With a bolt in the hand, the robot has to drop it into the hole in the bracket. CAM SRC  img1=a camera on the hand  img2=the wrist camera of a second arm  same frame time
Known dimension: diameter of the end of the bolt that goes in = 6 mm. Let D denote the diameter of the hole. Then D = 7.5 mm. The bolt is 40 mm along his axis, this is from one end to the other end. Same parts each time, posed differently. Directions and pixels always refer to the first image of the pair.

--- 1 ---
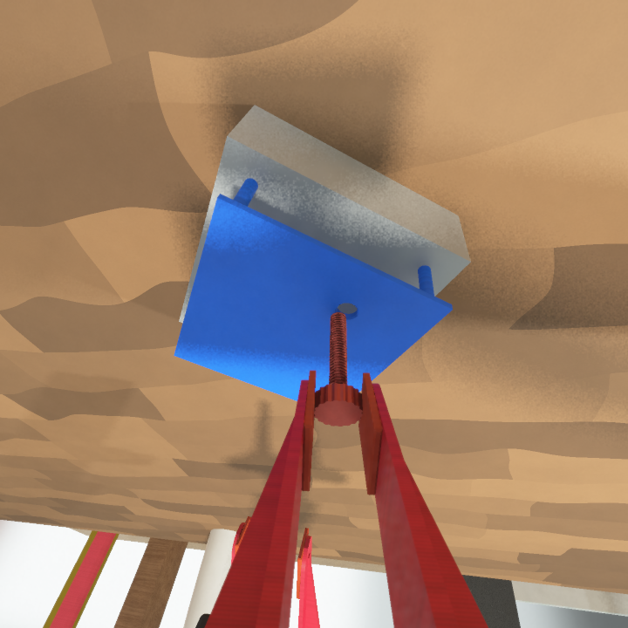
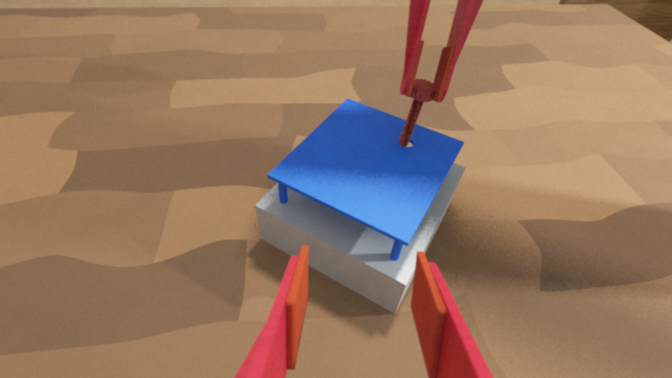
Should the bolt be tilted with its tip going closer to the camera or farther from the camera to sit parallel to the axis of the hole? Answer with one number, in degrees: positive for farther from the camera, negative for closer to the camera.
-2
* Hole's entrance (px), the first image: (347, 311)
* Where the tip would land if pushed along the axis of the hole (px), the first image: (338, 315)
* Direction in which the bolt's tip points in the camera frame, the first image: [0.05, -0.69, 0.72]

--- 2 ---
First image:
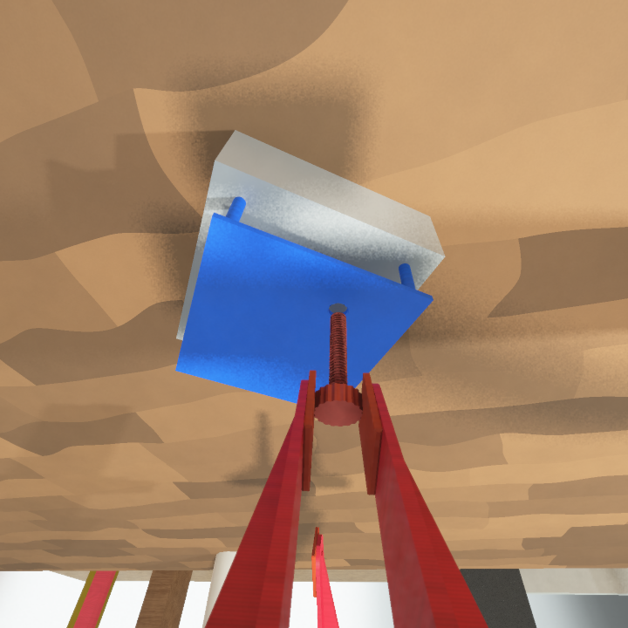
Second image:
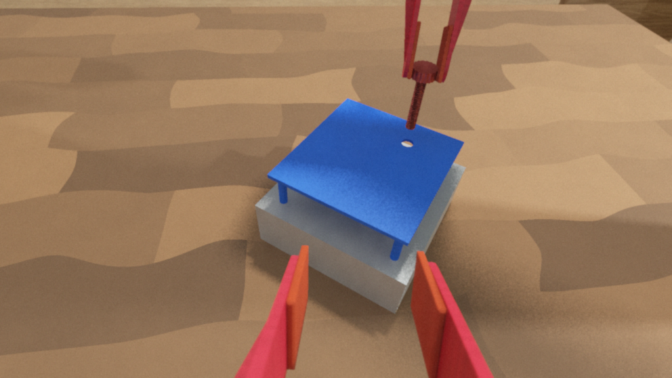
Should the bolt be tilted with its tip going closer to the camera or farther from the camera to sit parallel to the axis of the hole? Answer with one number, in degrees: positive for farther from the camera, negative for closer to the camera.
0
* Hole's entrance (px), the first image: (337, 311)
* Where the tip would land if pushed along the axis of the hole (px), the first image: (338, 302)
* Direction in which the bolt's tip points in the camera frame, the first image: [0.05, -0.69, 0.72]

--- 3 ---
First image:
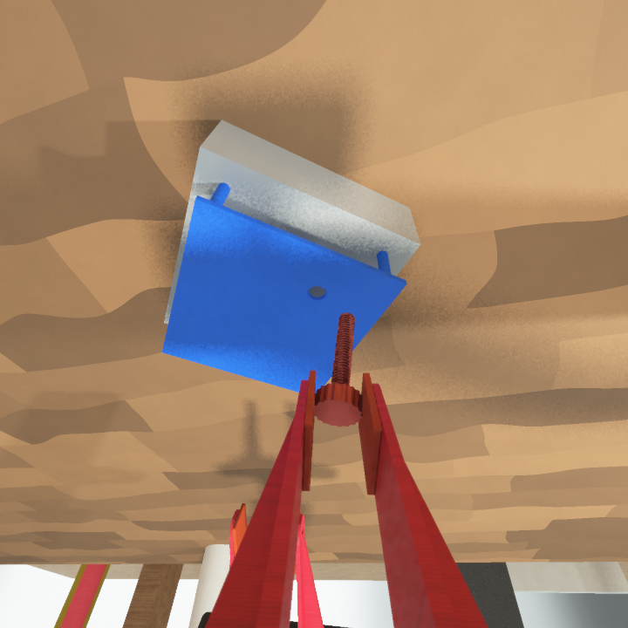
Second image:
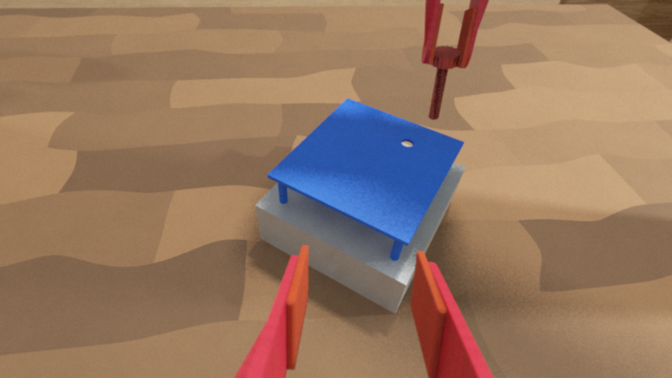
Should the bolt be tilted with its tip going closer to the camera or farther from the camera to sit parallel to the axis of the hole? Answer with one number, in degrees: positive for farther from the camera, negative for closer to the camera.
0
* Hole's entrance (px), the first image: (317, 294)
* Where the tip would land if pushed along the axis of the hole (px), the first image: (346, 287)
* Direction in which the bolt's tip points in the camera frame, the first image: [0.14, -0.68, 0.72]

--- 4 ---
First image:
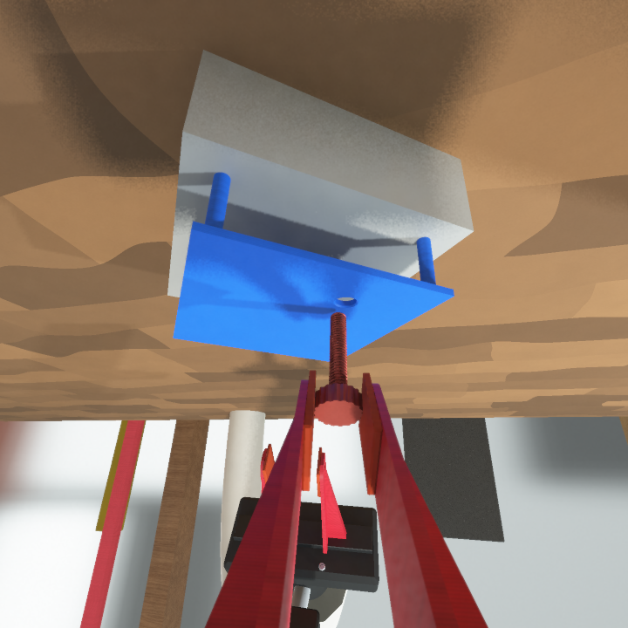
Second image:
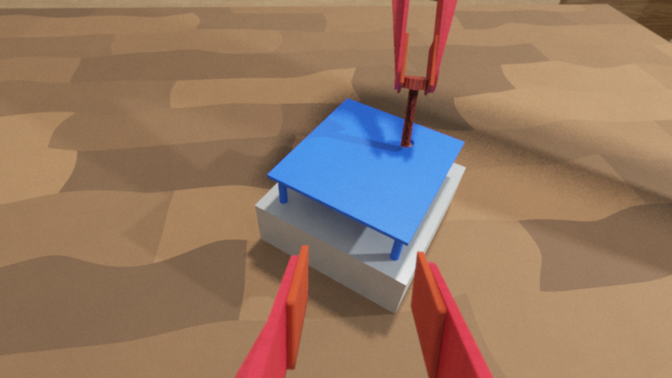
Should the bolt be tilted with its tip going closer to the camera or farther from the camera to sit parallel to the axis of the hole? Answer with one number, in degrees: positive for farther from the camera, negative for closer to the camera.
-23
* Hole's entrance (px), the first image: (345, 302)
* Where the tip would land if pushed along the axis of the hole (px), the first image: (338, 311)
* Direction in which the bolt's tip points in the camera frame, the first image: [0.05, -0.69, 0.72]

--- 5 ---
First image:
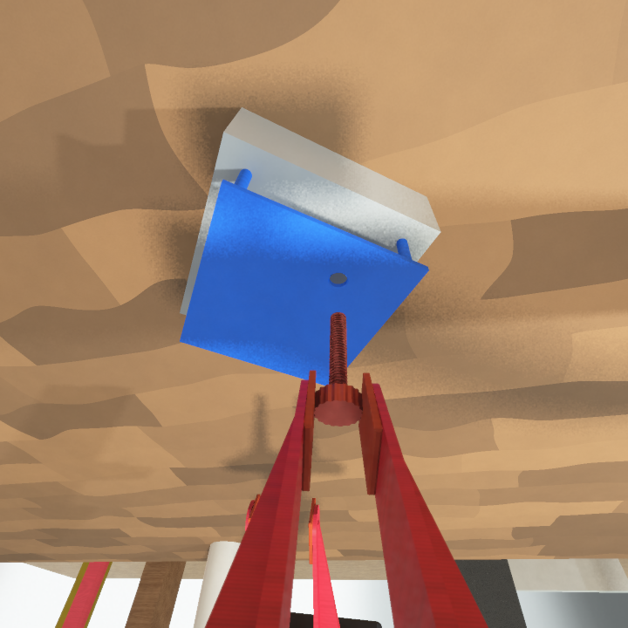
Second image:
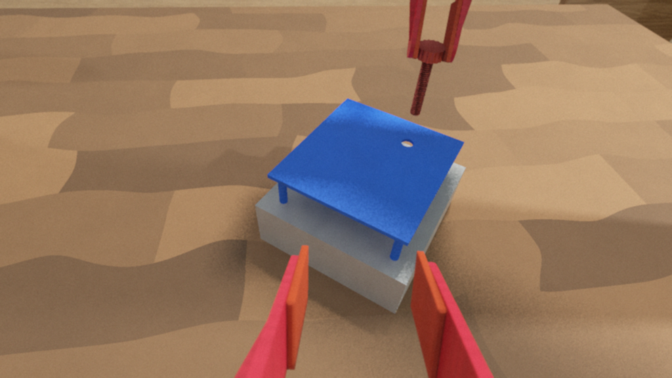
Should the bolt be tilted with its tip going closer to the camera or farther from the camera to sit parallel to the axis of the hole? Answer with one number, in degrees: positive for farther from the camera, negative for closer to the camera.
0
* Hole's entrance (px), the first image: (338, 280)
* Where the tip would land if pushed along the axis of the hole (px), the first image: (338, 280)
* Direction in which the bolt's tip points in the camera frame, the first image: [0.05, -0.69, 0.72]

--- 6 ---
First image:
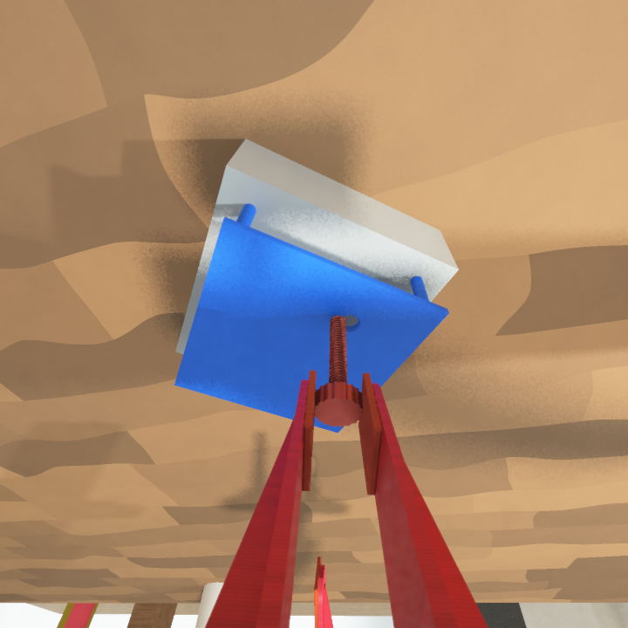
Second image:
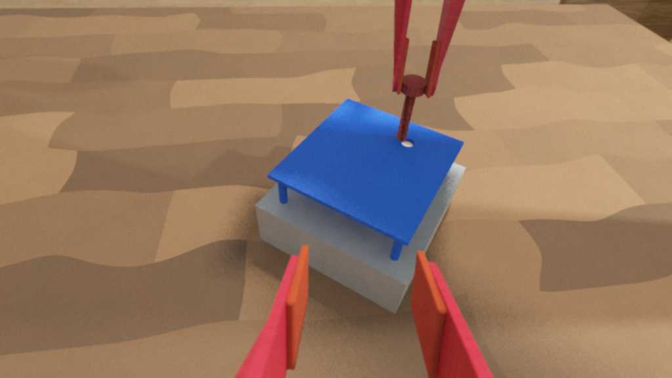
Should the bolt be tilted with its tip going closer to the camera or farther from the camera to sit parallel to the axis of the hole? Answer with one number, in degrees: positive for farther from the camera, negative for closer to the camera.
0
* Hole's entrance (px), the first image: (349, 323)
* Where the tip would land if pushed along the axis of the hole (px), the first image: (337, 319)
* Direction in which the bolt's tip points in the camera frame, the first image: [0.05, -0.65, 0.76]
